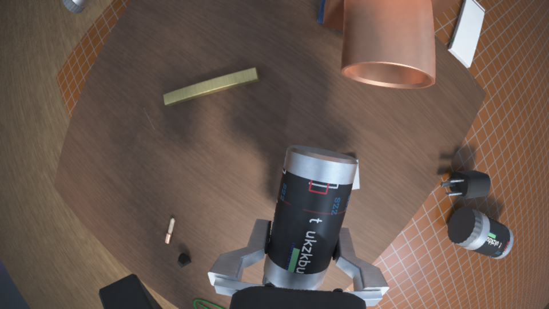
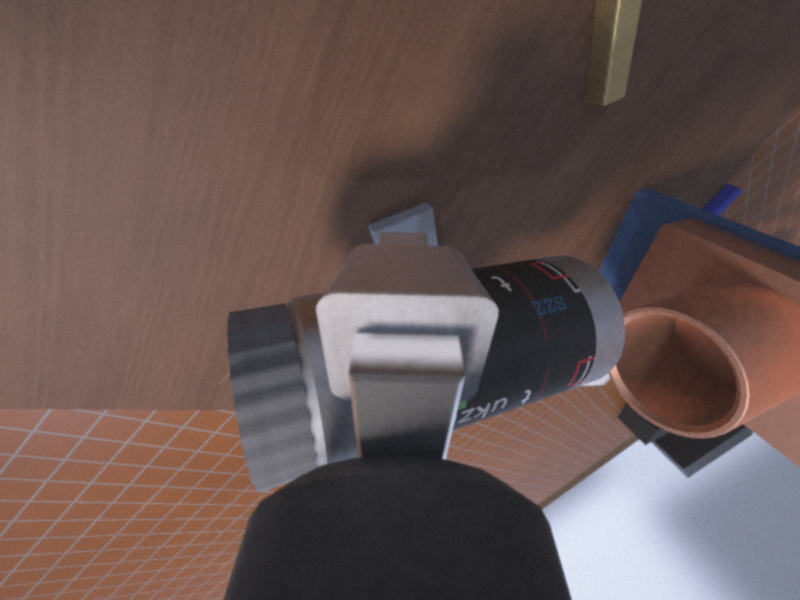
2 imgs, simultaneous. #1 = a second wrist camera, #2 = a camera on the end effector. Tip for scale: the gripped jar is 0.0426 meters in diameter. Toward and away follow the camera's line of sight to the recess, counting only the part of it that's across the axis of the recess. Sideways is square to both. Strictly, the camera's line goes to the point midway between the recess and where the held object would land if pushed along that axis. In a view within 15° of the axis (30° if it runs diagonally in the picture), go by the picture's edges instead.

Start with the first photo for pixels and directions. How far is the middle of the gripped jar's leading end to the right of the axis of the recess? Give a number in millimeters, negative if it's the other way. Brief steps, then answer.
Leading end at (323, 151), recess at (387, 77)
Gap along the axis ≈ 45.7 mm
Pushed straight in, it lands at (331, 74)
Its miss has a component of 56.5 px left
Scale that way ≈ 1.77 px/mm
Offset = 56.5 / 1.77 = 31.9 mm
Final answer: -31.9

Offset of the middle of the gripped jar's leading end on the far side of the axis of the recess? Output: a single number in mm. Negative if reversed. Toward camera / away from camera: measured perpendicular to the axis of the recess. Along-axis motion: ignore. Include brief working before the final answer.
The first photo: leading end at (323, 151), recess at (387, 77)
The second photo: leading end at (566, 318), recess at (662, 370)
Let g be the gap along the axis, d the offset away from the first photo's camera, and s the offset to the right in the first photo
s ≈ -32.0 mm
In the first photo it looks 45.3 mm out along the axis: 0.97 g + 0.24 d + 0.03 s = 45.3
In the second photo it looks -25.6 mm across the axis (down is positive): -0.8 d + 0.59 s = -25.6
Solving: g = 45.6 mm, d = 8.4 mm
Final answer: 8.4

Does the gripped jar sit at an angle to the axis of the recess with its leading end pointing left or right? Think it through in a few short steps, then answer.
Leading end at (323, 151)
50 mm back along its center line: (305, 229)
If it were straight, that would be at (311, 229)
The difference has a component of 5.3 px left
At about 1.56 px/mm, that's 5.3 / 1.56 = 3.4 mm
Its rear end leans asin(3.4 / 50) = 4° that way, so its leading end points right
Final answer: right
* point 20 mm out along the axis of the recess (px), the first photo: (385, 114)
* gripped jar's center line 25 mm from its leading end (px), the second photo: (506, 333)
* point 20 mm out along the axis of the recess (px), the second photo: (625, 385)
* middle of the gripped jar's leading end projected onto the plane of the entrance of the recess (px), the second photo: (660, 289)

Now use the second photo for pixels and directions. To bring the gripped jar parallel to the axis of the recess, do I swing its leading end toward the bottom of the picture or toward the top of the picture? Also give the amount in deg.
up, 2°

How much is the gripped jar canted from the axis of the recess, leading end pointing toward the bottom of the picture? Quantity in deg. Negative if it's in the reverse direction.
2
